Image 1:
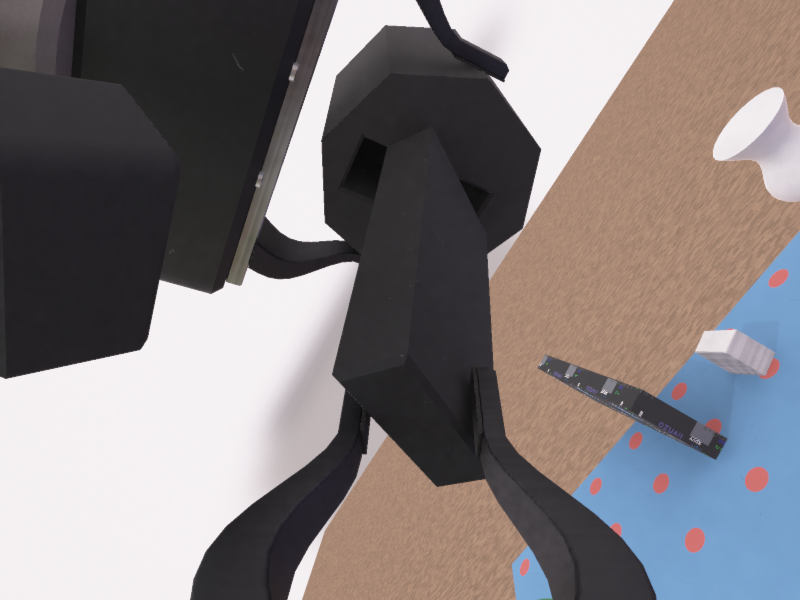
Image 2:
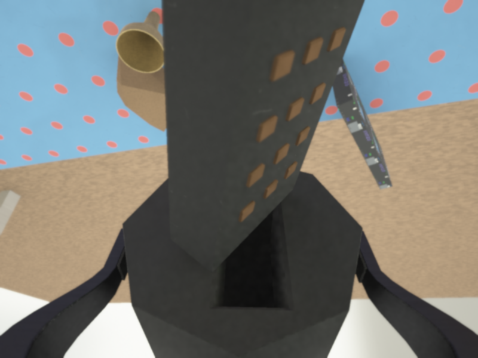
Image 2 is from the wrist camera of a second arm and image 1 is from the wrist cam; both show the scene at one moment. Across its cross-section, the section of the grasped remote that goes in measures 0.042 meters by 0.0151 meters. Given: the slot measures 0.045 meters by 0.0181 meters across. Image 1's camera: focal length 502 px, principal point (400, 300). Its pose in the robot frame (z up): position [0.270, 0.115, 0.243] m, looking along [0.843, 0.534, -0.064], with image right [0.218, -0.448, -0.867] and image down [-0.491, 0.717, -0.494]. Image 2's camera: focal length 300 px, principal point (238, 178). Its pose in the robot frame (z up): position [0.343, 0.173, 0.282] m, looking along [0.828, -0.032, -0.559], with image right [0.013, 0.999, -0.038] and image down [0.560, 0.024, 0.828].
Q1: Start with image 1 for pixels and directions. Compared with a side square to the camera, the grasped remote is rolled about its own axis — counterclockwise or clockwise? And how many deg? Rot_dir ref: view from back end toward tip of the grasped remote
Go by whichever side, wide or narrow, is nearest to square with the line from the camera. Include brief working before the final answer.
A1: Across its tip, its midline runs from (421, 198) to (458, 183)
Square to the camera, that would run from (419, 190) to (459, 192)
So it's rolled about 29° counterclockwise
Answer: Counterclockwise, 29°
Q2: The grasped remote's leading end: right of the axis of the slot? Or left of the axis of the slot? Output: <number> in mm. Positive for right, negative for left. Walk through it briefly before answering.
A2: Tip at (439, 191), slot at (416, 191)
Gap along the axis ≈ 1.9 mm
Pushed straight in, it lands at (439, 188)
Its miss has a component of 22.4 px right
Scale that way ≈ 3.08 px/mm
Offset = 22.4 / 3.08 = 7.3 mm
Answer: +7.3
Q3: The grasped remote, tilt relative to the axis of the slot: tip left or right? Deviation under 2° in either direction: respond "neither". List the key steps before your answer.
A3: Tip at (439, 191)
50 mm back along its center line: (432, 295)
If it were straight, that would be at (460, 281)
The difference has a component of 30.4 px left
At about 4.07 px/mm, that's 30.4 / 4.07 = 7.5 mm
Its back end leans asin(7.5 / 50) = 9° that way, so its tip points right
Answer: Right
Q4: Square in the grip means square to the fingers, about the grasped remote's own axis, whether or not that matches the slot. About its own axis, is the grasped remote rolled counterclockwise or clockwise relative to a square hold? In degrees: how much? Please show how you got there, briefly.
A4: Across its tip, its midline runs from (421, 198) to (458, 183)
Square in the fingers, that would run from (419, 190) to (459, 191)
So it's rolled about 27° counterclockwise
Answer: Counterclockwise, 27°
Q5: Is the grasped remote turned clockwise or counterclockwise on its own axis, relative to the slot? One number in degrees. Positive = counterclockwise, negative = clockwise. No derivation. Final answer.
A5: -36
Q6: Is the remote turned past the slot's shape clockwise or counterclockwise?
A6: clockwise
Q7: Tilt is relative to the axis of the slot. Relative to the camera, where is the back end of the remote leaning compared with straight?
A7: Away from the camera
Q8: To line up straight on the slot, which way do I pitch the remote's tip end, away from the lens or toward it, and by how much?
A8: Away from the lens, 4°
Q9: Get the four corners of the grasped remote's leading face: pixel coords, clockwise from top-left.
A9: (392, 147), (430, 129), (481, 230), (447, 243)
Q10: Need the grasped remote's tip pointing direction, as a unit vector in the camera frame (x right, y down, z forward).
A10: [0.09, -0.68, 0.73]
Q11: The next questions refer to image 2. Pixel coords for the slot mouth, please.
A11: (250, 232)
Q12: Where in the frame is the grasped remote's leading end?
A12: (238, 213)
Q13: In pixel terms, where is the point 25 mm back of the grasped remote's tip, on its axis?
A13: (251, 151)
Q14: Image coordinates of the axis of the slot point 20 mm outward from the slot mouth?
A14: (252, 181)
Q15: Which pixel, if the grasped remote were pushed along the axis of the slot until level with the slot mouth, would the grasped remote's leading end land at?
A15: (238, 217)
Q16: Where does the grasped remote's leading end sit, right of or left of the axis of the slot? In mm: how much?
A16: Left, 3.9 mm
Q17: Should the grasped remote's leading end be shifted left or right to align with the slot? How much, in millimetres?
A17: Right, 3.9 mm
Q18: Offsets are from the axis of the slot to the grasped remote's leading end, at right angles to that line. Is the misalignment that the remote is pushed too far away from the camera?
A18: Yes
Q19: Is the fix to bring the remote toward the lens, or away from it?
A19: Toward the lens, 6.2 mm.
